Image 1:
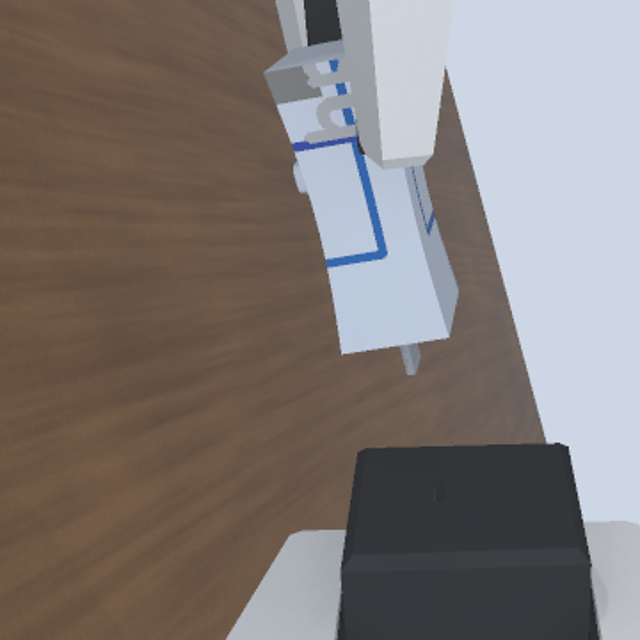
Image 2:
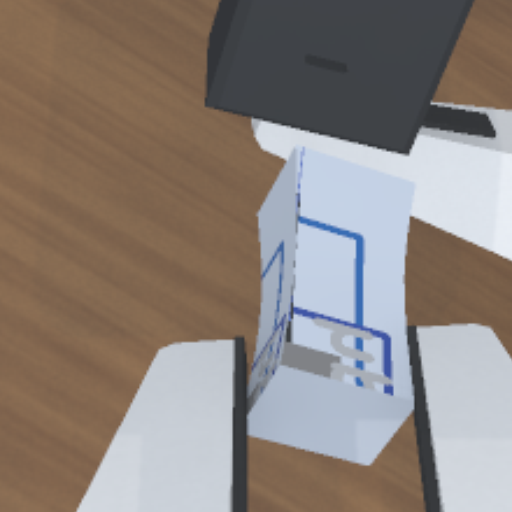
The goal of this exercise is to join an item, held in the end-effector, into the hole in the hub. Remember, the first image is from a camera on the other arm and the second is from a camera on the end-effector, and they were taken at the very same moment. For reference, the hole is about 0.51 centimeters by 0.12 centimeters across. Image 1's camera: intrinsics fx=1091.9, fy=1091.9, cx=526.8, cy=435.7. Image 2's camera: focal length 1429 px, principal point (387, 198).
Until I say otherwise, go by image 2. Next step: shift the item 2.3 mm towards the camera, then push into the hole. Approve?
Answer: No. Swing the item's rear end 5° right and 9° towards the camera, pivoting on its tip. Twist it 5° counterclockwise, as seen from its rear end. Then make that move, and guide it straight in.
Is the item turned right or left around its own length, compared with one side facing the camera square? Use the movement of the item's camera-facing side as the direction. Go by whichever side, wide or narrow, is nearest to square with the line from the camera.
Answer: right
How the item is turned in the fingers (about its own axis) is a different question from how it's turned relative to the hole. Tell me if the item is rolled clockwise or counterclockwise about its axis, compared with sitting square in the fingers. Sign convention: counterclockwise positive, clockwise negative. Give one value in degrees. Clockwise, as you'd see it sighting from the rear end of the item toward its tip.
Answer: -25
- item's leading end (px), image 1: (414, 365)
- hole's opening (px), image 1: (439, 489)
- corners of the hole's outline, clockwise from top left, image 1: (433, 477), (444, 477), (444, 502), (433, 502)
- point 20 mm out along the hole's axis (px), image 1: (432, 319)
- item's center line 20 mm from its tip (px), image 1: (366, 170)
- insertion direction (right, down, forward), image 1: [-0.01, 0.88, 0.48]
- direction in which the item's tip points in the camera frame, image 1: [0.17, 0.87, 0.47]
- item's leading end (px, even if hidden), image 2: (337, 163)
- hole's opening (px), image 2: (326, 63)
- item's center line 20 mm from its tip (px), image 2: (330, 318)
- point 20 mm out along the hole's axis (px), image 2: (335, 171)
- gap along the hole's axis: 15.4 mm
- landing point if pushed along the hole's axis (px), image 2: (330, 81)
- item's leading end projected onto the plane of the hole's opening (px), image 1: (420, 495)
